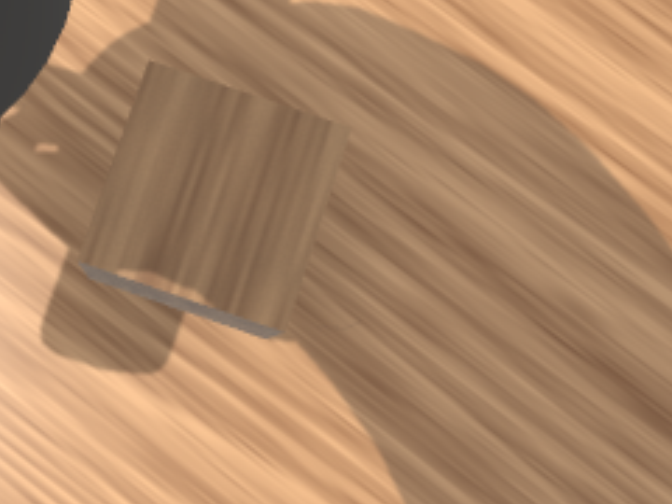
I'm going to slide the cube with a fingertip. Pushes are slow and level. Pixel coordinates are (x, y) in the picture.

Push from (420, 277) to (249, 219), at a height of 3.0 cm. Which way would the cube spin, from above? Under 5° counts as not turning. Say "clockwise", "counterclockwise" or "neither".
neither
